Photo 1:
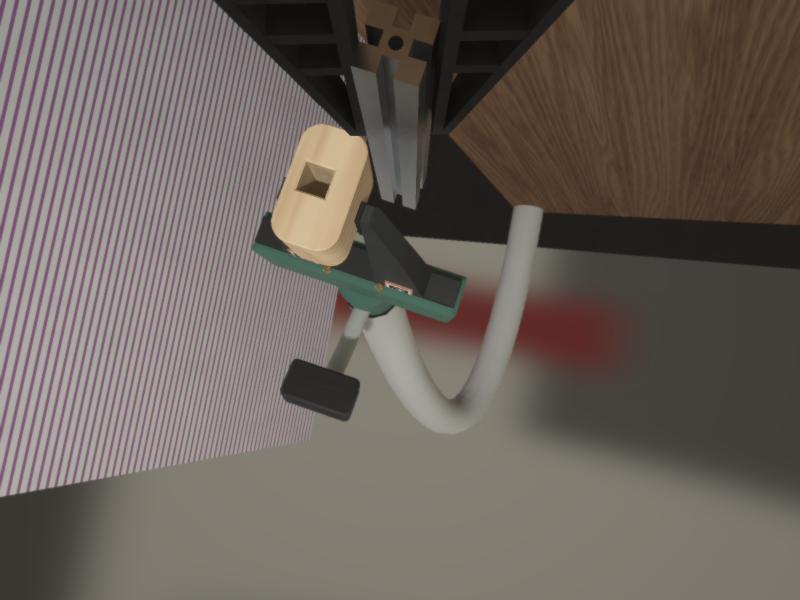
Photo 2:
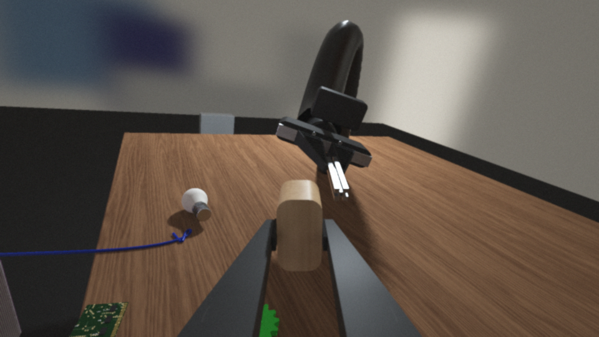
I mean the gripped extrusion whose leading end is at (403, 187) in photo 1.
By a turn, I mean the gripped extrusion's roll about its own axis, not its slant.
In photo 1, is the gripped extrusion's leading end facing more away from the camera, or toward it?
Away

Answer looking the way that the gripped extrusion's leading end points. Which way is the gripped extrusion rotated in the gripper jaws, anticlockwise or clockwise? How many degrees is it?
Clockwise, 19 degrees

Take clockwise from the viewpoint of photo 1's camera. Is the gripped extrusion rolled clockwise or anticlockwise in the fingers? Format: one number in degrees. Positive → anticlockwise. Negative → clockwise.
-19

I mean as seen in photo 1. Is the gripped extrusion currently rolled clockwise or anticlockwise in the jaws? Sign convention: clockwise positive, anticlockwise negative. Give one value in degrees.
19
